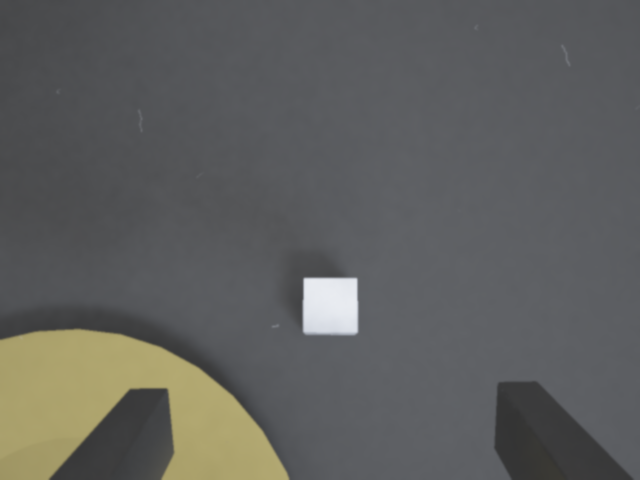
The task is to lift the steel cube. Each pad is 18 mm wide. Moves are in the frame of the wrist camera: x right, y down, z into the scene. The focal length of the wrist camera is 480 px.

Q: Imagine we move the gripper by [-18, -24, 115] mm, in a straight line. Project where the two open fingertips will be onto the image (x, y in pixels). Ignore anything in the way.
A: [206, 283] and [370, 280]

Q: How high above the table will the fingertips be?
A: -7 mm

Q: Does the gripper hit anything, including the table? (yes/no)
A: yes
